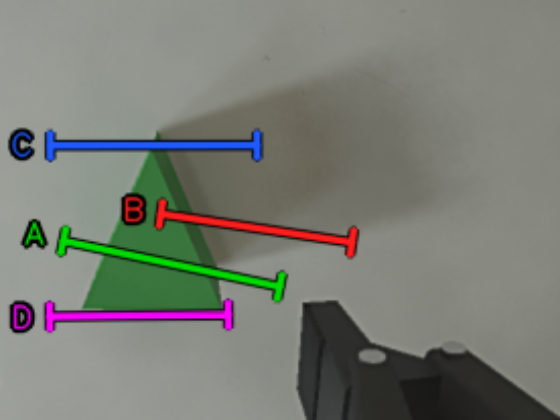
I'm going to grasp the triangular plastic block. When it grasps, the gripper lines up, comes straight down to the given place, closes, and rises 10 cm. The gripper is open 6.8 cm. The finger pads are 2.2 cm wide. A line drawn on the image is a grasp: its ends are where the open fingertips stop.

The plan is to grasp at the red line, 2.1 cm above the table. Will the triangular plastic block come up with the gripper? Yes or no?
No
